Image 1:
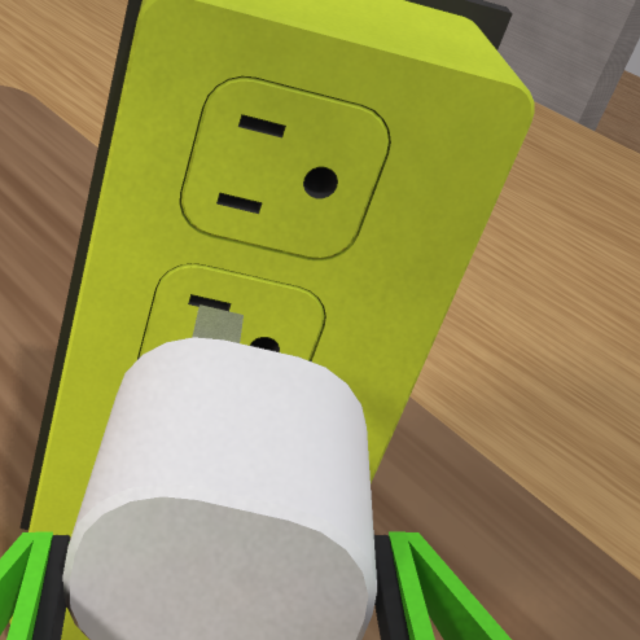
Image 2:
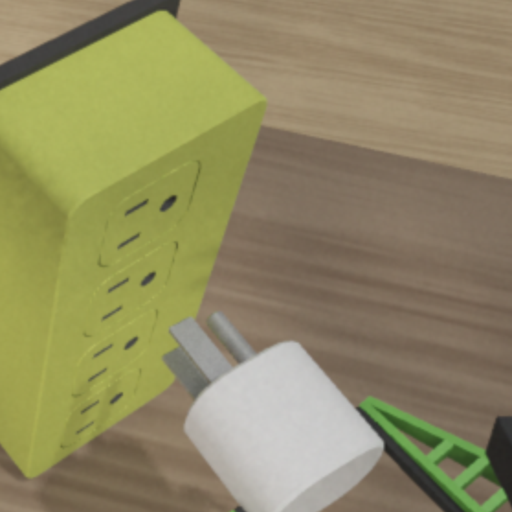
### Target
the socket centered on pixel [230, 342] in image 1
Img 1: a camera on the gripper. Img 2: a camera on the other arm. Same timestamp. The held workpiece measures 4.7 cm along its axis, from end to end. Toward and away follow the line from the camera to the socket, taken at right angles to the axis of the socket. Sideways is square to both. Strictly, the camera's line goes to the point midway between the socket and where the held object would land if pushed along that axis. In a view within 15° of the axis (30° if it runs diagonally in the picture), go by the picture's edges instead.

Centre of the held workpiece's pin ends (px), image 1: (246, 358)
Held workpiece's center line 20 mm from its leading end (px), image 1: (236, 442)
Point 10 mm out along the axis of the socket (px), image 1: (230, 376)
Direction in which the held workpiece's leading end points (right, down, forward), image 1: [0.09, -0.51, 0.86]
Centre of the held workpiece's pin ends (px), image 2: (192, 327)
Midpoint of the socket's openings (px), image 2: (130, 289)
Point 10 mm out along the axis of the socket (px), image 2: (156, 317)
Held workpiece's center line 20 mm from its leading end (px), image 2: (246, 393)
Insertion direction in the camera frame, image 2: [-0.58, -0.65, 0.49]
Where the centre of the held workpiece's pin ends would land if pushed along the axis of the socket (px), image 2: (134, 266)
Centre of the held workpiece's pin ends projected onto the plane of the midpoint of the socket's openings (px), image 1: (243, 286)
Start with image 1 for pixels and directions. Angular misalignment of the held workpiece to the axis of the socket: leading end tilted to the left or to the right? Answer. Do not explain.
Right
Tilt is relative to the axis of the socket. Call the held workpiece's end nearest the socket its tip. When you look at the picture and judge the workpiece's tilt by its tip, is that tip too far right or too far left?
The tip is too far right.
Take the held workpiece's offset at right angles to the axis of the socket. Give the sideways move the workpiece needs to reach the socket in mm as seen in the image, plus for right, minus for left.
-2.4 mm
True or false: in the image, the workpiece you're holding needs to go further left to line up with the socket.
True
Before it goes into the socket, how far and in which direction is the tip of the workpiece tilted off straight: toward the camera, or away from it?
2° away from the camera
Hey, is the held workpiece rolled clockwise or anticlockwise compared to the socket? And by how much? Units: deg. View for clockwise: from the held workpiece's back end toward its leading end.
3° anticlockwise
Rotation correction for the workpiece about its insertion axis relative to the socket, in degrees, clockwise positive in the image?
+3
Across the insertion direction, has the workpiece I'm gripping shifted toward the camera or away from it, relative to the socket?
It has shifted toward the camera.
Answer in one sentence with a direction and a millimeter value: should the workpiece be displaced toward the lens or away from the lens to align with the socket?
It should be displaced 10.7 mm away from the lens.
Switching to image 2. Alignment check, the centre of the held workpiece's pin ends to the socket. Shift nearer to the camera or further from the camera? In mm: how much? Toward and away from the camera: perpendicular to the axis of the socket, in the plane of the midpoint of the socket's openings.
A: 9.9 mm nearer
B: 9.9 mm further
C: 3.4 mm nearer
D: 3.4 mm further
B
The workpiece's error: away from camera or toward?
Toward the camera.
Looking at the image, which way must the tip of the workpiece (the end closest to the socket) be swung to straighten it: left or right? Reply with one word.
left
